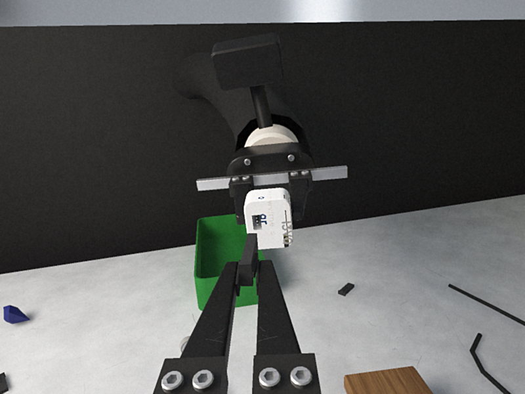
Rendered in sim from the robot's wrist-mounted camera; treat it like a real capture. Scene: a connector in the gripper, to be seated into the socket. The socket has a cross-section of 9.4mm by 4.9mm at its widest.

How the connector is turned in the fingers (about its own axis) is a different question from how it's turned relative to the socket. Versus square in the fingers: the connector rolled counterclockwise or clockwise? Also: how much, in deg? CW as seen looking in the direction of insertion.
0°
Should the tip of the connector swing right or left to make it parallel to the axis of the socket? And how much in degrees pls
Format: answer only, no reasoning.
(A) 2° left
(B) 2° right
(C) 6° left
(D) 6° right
A
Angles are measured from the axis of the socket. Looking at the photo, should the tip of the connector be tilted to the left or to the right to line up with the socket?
To the left.
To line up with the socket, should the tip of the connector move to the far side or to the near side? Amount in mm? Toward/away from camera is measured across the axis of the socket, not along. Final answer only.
far side, 3.4 mm
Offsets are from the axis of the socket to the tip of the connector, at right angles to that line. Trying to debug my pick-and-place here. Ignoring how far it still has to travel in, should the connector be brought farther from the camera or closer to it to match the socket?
Farther
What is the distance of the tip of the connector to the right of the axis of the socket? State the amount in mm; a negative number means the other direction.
-0.8
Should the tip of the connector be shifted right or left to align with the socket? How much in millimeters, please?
right, 0.8 mm
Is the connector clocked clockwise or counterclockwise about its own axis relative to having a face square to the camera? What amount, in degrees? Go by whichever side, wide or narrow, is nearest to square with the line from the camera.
counterclockwise, 15°
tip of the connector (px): (253, 241)
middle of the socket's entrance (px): (256, 222)
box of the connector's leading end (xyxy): [247, 232, 258, 249]
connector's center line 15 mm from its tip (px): (249, 258)
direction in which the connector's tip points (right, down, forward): [0.08, -0.38, 0.92]
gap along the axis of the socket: 26.7 mm
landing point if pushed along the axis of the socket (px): (256, 216)
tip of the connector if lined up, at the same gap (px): (253, 247)
